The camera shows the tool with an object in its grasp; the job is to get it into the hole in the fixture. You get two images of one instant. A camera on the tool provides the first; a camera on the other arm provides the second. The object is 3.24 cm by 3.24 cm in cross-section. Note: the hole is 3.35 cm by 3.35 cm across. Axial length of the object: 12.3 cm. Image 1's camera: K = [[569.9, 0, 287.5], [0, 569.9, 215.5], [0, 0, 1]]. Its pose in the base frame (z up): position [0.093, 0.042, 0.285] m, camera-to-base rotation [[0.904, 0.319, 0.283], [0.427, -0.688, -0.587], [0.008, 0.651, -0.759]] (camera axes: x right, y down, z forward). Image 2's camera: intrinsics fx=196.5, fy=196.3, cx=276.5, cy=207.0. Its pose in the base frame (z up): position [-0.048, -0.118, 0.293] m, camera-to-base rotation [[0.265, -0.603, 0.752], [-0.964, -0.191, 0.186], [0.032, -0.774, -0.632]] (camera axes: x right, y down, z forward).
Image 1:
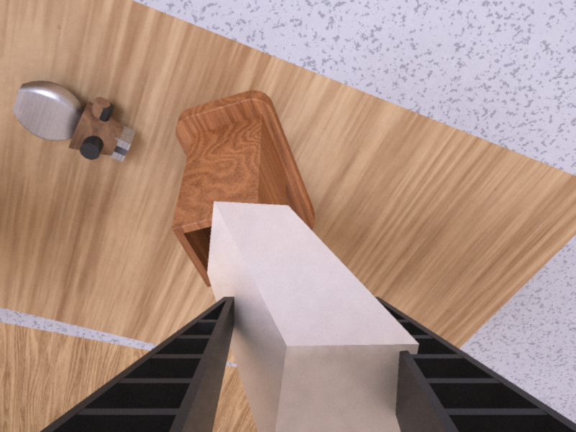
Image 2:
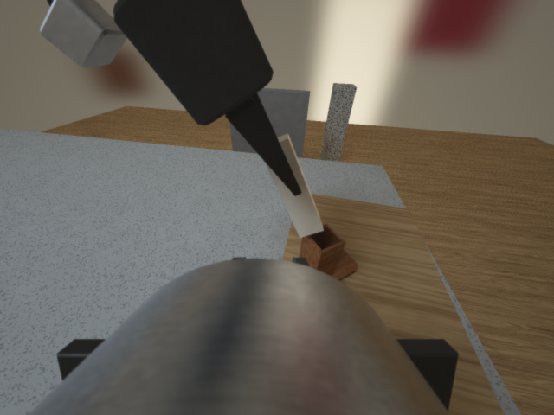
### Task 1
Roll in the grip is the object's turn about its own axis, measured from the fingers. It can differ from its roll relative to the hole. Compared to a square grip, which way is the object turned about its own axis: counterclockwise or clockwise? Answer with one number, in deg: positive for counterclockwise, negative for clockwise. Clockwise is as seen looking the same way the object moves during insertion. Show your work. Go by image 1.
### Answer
Across its tip, its midline runs from (210, 237) to (283, 240)
Square in the fingers, that would run from (210, 242) to (283, 236)
So it's rolled about 7° clockwise
Answer: -7

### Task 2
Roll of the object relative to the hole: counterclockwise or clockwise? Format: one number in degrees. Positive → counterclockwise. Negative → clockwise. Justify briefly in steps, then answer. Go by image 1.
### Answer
Across its tip, its midline runs from (210, 237) to (283, 240)
Matched to the hole, that would run from (213, 255) to (281, 223)
So it's rolled about 28° clockwise
Answer: -28

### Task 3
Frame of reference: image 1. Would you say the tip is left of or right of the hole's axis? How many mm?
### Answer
Right, 7.2 mm

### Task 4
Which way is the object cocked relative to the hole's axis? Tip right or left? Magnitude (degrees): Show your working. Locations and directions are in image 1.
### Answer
Tip at (247, 239)
50 mm back along its center line: (273, 284)
If it were straight, that would be at (241, 332)
The difference has a component of 27.4 px right
At about 2.78 px/mm, that's 27.4 / 2.78 = 9.9 mm
Its tail end leans asin(9.9 / 50) = 11° that way, so its tip points left
Answer: Left, 11°

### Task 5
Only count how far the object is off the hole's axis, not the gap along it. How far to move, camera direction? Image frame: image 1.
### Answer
19.6 mm away from the camera.

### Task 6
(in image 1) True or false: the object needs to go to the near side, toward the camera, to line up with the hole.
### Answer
False

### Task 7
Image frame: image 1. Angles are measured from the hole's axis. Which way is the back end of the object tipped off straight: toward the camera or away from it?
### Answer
The back end is tipped toward the camera.

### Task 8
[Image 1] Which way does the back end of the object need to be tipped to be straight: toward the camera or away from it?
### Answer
The back end needs to be tipped away from the camera.
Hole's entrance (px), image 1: (230, 249)
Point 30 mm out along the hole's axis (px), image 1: (226, 298)
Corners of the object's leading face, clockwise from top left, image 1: (213, 201), (288, 205), (279, 274), (207, 273)
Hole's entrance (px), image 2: (324, 237)
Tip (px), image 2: (310, 227)
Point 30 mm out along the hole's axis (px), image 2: (328, 221)
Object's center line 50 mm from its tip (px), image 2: (297, 196)
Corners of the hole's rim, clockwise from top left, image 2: (307, 233), (325, 225), (341, 241), (321, 250)
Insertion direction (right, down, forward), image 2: [-0.03, 0.77, 0.63]
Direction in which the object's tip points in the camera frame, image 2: [0.40, 0.81, 0.44]
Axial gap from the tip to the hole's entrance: 12.7 mm
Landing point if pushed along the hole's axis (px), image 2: (309, 233)
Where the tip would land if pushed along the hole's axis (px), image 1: (249, 220)
